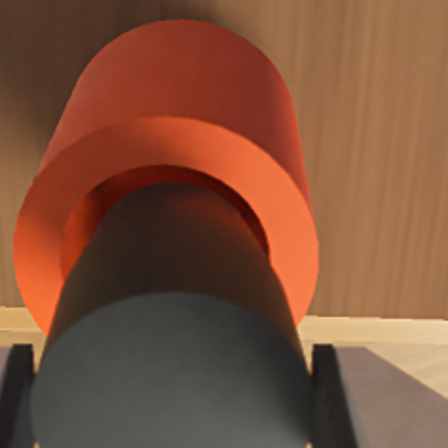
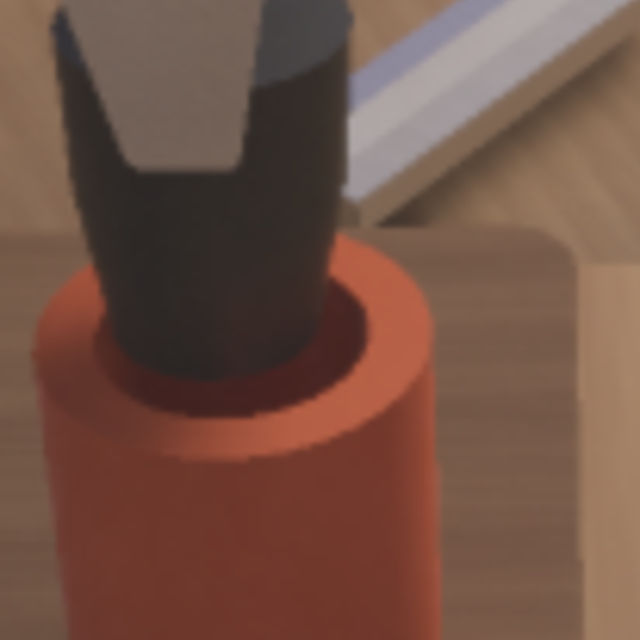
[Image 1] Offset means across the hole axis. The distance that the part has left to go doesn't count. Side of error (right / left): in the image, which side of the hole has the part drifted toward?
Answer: Right
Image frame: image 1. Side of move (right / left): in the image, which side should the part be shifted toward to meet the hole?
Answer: Left
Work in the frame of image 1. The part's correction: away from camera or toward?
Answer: Away from the camera.
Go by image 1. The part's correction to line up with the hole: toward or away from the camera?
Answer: Away
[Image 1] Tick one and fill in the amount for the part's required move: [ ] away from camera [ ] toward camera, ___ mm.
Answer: Away from camera, 1.4 mm
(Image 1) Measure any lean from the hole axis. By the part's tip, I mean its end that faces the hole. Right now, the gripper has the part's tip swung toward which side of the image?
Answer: Left
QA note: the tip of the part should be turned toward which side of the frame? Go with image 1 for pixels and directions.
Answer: Right
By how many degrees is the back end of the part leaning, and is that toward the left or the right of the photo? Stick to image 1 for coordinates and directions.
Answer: 3°, toward the right.
